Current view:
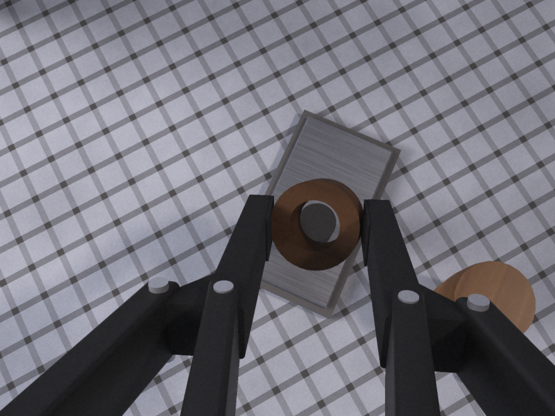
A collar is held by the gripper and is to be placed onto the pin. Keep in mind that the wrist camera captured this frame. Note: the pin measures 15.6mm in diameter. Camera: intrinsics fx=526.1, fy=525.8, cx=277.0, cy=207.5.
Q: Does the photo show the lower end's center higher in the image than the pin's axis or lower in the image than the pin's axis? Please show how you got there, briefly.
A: Lower end at (323, 219), pin at (317, 221)
Gap along the axis ≈ 30.8 mm
Pushed straight on, it lands at (317, 233)
Its miss has a component of 11.2 px down in the image
Scale that way ≈ 2.43 px/mm
Offset = 11.2 / 2.43 = 4.6 mm
Final answer: Lower
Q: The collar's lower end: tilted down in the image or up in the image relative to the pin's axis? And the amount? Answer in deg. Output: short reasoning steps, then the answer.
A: Lower end at (323, 219)
10 mm back along its center line: (318, 222)
If it were straight, that would be at (325, 213)
The difference has a component of 8.6 px down in the image
At about 2.98 px/mm, that's 8.6 / 2.98 = 2.9 mm
Its rear end leans asin(2.9 / 10) = 17° that way, so its lower end points up in the image
Final answer: 17 degrees up
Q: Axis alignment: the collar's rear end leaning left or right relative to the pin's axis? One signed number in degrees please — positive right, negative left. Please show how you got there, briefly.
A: Lower end at (323, 219)
10 mm back along its center line: (318, 222)
If it were straight, that would be at (325, 213)
The difference has a component of 7.1 px left
At about 3.04 px/mm, that's 7.1 / 3.04 = 2.3 mm
Its rear end leans asin(2.3 / 10) = 13° that way, so its lower end points right
Final answer: -13
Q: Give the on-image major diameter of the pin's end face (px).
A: 38
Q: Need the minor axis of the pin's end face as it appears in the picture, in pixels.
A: 37
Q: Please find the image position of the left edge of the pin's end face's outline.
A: (297, 221)
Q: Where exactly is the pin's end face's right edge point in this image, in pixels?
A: (336, 221)
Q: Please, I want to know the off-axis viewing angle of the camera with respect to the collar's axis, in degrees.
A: 11
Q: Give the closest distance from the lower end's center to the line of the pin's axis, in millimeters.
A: 4.6
